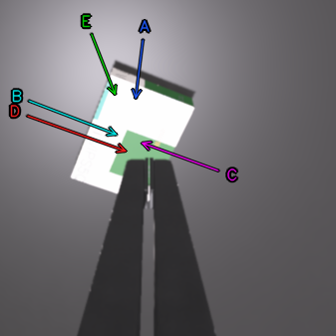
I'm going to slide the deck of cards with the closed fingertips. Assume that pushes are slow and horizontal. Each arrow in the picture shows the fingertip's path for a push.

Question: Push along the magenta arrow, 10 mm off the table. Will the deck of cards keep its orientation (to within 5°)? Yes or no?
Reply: Yes
